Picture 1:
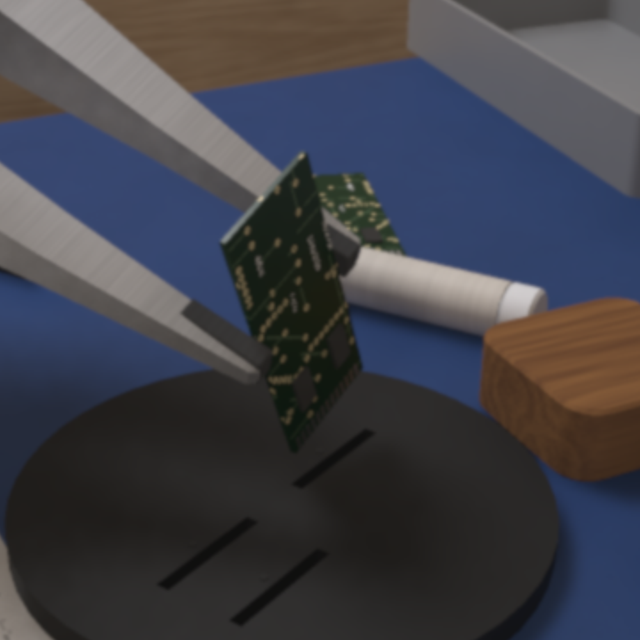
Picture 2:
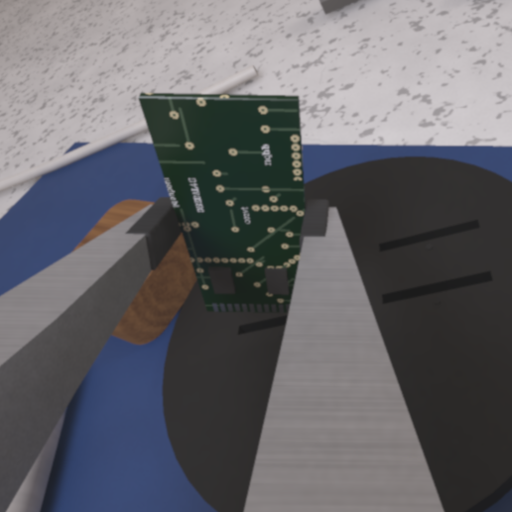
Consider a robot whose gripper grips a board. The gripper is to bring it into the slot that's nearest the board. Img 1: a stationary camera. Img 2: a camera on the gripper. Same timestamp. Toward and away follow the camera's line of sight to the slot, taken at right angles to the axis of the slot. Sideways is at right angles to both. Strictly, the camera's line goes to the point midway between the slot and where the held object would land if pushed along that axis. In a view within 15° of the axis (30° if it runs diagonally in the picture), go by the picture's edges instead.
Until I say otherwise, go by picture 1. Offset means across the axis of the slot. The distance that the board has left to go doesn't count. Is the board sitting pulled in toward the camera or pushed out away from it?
Pushed out away from the camera, 2.9 mm.
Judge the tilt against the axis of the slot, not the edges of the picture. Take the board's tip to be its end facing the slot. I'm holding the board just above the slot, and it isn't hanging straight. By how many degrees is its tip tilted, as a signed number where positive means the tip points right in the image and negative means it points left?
12°
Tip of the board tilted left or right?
Right
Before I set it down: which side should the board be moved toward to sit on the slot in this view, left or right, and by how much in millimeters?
Right, 1.9 millimeters
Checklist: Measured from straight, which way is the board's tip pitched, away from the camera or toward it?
The tip is pitched 19° away from the camera.
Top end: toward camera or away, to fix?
away
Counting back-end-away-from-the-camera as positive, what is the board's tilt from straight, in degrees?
-19 degrees
